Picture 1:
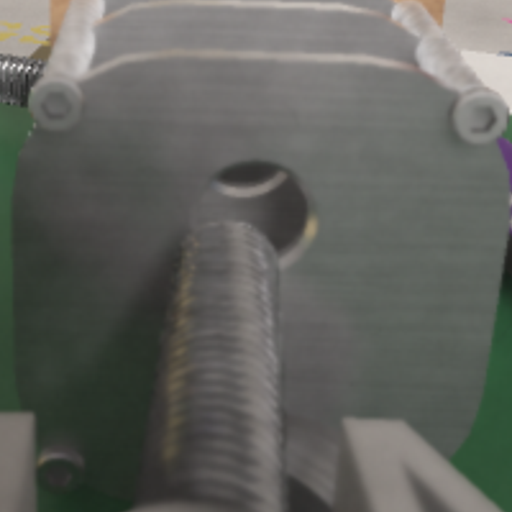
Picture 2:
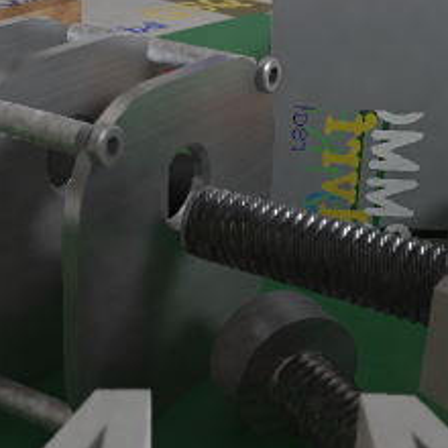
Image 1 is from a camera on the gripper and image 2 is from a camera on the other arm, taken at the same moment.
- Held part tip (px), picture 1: [226, 266]
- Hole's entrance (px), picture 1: [253, 219]
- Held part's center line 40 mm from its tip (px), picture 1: [213, 468]
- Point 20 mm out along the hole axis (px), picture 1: [265, 302]
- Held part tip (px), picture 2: [200, 220]
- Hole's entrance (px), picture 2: [186, 186]
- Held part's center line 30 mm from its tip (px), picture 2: [367, 266]
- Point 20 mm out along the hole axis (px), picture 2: [294, 216]
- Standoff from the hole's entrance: 0.005 m
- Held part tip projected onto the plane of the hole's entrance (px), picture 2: [175, 213]
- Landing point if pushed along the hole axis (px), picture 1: [225, 247]
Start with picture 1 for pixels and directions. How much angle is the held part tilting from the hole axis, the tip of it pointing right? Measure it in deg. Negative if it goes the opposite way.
+3
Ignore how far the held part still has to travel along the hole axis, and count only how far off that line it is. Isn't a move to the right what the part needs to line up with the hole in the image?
Yes
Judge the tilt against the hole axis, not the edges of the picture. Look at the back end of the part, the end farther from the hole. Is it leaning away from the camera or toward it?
Toward it
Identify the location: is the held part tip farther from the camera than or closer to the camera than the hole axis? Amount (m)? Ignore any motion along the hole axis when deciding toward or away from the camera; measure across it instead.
Farther, 0.003 m
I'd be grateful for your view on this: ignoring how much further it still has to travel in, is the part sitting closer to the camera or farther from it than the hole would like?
farther
